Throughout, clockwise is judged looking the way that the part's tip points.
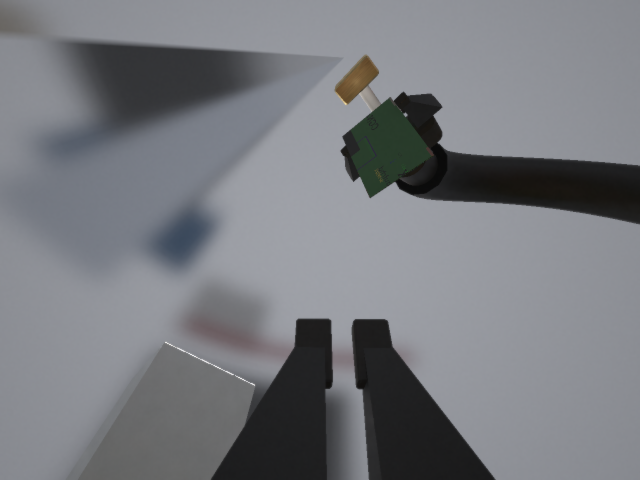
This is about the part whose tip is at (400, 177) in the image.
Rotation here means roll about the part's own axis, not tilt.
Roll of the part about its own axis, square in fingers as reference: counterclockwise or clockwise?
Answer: counterclockwise
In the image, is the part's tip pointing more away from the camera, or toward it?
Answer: toward
